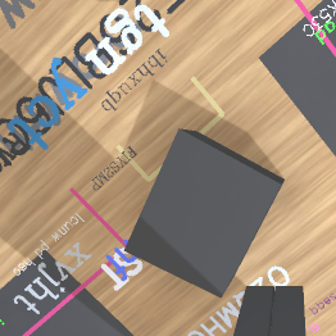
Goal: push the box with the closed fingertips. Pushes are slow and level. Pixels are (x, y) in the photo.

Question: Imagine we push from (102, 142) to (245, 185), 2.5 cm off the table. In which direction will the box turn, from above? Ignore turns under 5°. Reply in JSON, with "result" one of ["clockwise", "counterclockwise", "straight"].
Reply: {"result": "clockwise"}
